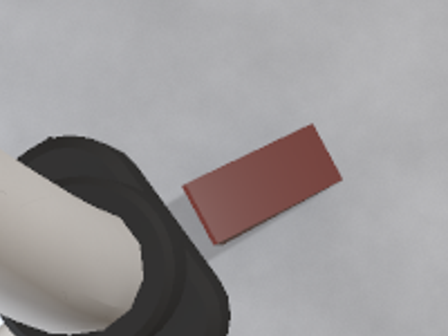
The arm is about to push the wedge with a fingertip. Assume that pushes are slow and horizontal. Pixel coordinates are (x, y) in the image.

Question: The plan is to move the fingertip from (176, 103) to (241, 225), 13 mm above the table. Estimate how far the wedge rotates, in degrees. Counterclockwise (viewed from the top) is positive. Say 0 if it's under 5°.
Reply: 49
